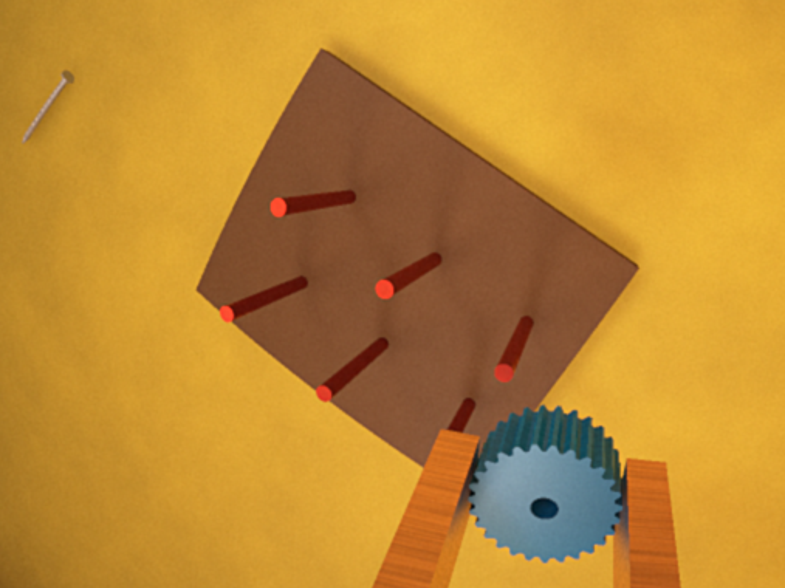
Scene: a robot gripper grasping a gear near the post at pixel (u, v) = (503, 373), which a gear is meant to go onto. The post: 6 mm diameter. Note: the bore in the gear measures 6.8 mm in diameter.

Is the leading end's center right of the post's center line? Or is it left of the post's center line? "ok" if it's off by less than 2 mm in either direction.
Right
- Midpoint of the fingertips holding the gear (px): (548, 477)
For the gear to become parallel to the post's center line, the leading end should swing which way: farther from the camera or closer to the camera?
Farther
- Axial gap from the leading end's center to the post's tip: 31 mm
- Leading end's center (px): (550, 464)
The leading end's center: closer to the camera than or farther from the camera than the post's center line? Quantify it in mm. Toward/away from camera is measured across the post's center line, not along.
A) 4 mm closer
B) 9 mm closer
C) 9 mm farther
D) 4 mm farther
C
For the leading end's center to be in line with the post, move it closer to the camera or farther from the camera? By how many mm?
Closer, 9 mm
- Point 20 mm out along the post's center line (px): (492, 398)
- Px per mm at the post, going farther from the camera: 3.0
